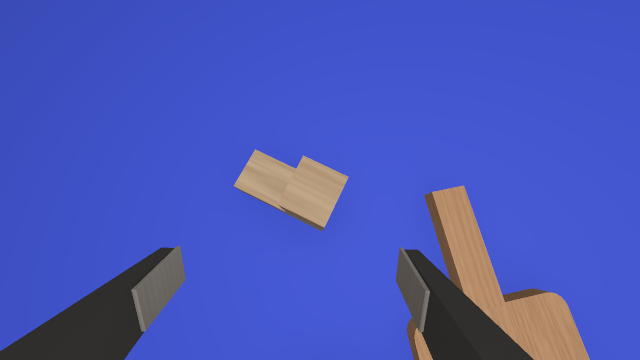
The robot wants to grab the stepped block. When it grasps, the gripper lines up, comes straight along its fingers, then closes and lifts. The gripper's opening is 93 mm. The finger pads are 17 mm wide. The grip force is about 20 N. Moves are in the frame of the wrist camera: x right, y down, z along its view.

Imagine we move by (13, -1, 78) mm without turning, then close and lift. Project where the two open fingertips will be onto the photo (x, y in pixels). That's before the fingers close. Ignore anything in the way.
(259, 225) and (382, 226)

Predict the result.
It slips out as the fingers close.
